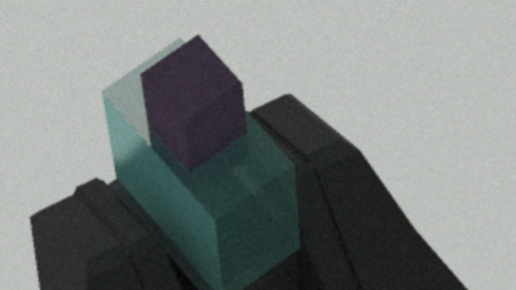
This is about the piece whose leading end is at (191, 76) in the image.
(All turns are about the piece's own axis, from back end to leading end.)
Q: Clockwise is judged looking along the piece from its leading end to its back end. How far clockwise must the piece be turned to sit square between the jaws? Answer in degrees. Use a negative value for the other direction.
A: +10
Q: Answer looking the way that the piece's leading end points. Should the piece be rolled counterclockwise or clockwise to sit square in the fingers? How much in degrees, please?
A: Counterclockwise, 10°
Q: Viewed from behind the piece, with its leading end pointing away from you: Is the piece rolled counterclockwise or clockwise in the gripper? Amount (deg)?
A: Clockwise, 10°
